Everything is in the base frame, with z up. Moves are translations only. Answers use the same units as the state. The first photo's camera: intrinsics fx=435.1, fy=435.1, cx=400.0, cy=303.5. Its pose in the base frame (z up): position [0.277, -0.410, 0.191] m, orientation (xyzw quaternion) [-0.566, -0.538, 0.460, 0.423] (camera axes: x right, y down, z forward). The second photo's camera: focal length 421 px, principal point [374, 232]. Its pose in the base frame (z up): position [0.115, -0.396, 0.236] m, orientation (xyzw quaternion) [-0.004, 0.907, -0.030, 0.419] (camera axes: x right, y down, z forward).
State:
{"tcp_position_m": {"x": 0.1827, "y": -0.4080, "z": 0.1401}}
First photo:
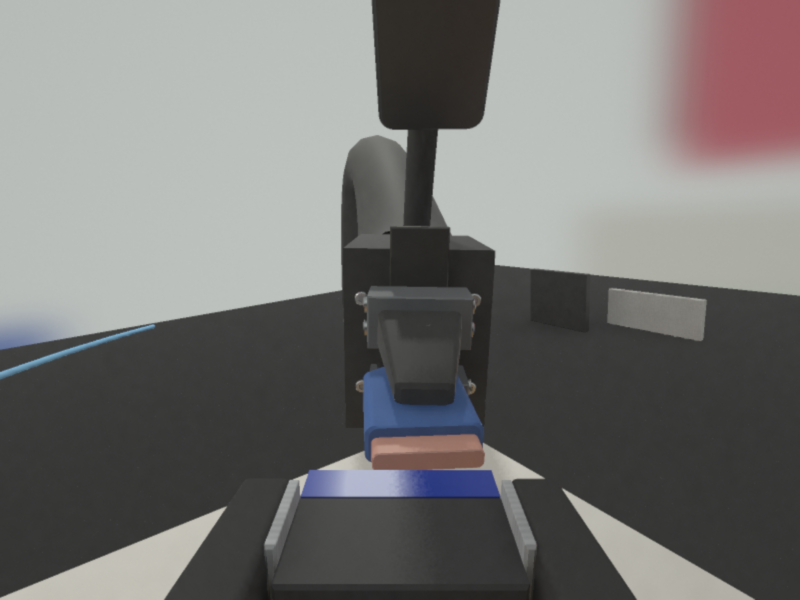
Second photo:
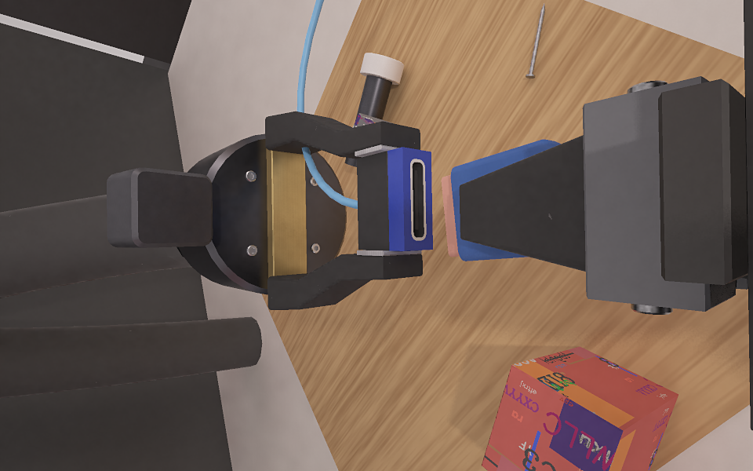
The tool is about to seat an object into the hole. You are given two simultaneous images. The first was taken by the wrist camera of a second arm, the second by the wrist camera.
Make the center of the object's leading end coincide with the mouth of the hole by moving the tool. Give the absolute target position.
{"x": 0.1954, "y": -0.4140, "z": 0.1404}
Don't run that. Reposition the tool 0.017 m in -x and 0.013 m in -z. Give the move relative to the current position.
{"x": -0.0170, "y": 0.0000, "z": -0.0130}
